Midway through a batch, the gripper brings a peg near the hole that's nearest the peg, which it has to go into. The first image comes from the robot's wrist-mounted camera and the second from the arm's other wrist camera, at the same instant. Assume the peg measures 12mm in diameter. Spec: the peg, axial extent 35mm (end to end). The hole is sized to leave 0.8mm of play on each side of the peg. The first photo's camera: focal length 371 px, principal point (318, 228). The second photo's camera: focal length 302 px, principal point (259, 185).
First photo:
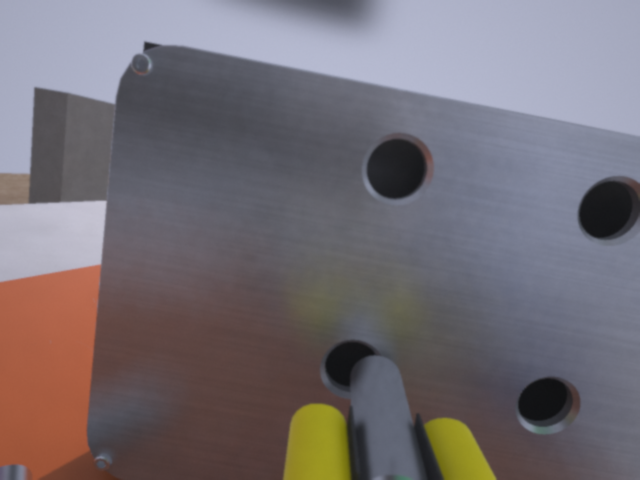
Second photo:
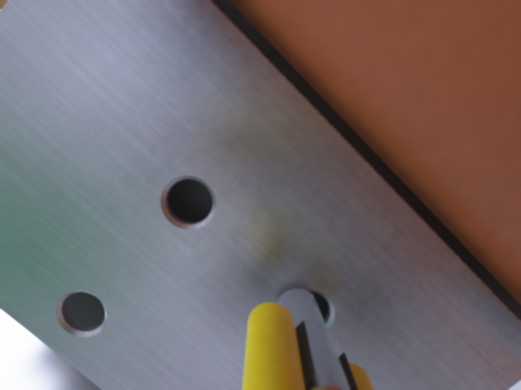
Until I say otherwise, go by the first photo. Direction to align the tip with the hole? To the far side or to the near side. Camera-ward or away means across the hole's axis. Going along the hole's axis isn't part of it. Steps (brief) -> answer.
The first photo: tip at (375, 376), hole at (352, 369)
The second photo: tip at (296, 305), hole at (308, 314)
Let g be the gap along the axis, d the offset away from the first photo's camera, and s the offset to the right in the first photo
s ≈ 5.1 mm
In the first photo it looks 2.1 mm out along the axis: 0.52 g + 0.85 d - 0.04 s = 2.1
In the second photo it looks -3.0 mm out along the axis: 0.56 g - 0.66 d - 0.5 s = -3.0
Solving: g = 1.4 mm, d = 1.9 mm
Final answer: Near side
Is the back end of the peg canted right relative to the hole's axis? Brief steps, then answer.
Tip at (375, 376)
20 mm back along its center line: (383, 438)
If it were straight, that would be at (389, 437)
The difference has a component of 5.8 px left
At about 5.33 px/mm, that's 5.8 / 5.33 = 1.1 mm
Its back end leans asin(1.1 / 20) = 3° that way, so its tip points right
Final answer: No
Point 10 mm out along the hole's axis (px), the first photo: (355, 395)
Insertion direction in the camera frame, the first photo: [0.02, -0.18, 0.98]
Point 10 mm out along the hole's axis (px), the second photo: (314, 336)
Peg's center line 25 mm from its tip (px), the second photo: (314, 373)
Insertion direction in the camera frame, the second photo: [0.02, -0.18, 0.98]
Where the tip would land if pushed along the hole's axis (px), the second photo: (295, 302)
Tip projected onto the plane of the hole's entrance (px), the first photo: (374, 373)
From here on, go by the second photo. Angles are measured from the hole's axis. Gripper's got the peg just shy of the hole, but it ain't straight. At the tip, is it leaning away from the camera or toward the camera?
Toward
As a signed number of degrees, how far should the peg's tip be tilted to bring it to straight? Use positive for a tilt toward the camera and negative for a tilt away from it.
-2°
